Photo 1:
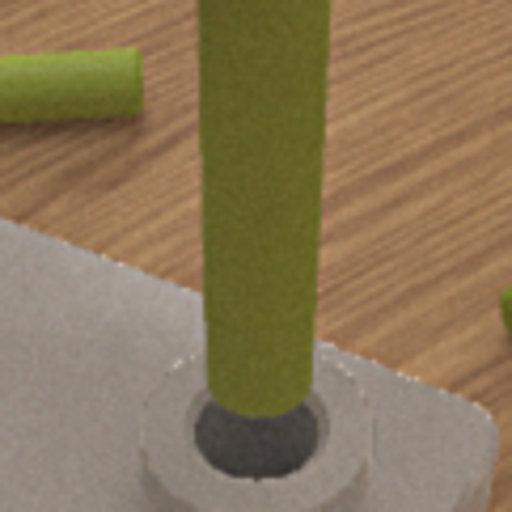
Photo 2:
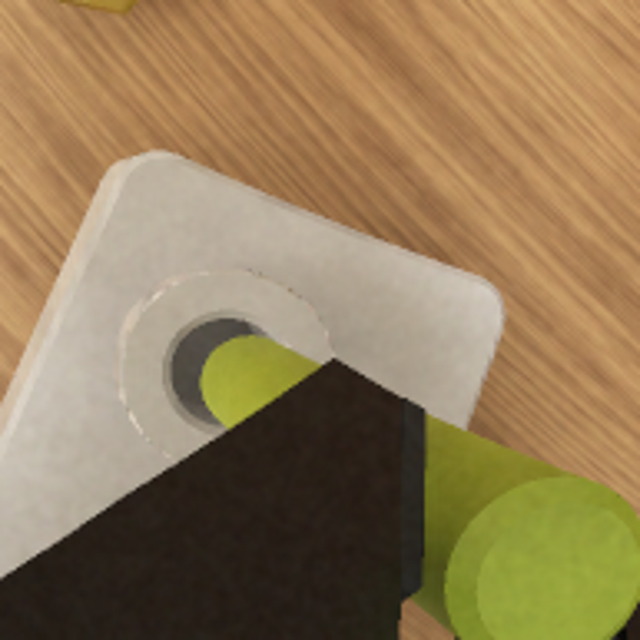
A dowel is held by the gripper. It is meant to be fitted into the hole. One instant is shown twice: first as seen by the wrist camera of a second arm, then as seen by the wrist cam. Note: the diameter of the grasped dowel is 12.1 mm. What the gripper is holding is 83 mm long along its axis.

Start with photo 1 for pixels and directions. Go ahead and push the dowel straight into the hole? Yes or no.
Yes. It's lined up and straight, so slide it straight in.
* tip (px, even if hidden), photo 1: [259, 384]
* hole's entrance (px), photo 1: [256, 425]
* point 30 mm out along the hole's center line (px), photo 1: [256, 240]
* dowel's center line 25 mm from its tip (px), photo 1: [261, 222]
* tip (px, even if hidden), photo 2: [249, 381]
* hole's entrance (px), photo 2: [230, 374]
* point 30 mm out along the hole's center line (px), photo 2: [284, 416]
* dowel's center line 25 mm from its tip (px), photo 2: [299, 417]
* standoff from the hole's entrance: 8 mm
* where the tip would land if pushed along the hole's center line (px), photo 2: [236, 371]
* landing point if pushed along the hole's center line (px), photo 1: [259, 430]
